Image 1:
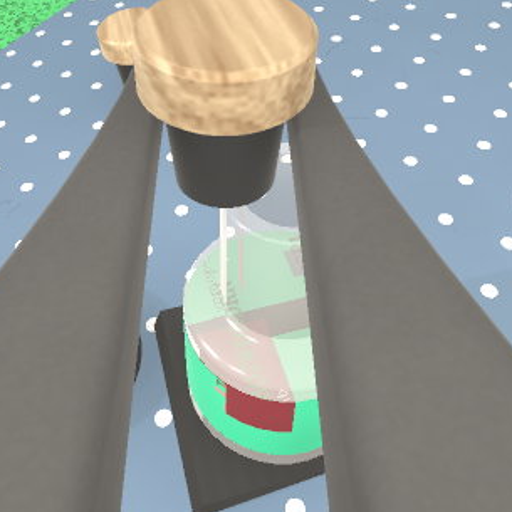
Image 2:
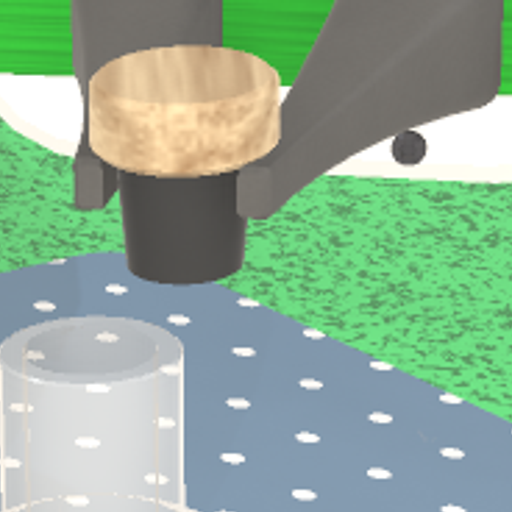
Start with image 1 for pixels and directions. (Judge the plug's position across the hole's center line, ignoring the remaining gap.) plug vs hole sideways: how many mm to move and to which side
10.7 mm, right
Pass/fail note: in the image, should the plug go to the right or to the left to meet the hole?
To the right
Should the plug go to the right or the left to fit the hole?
It should go to the right.
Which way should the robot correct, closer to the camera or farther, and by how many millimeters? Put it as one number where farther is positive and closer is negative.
+7.6 mm
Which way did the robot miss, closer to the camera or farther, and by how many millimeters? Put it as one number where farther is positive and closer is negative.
-7.6 mm
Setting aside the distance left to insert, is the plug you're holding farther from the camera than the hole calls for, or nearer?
Nearer
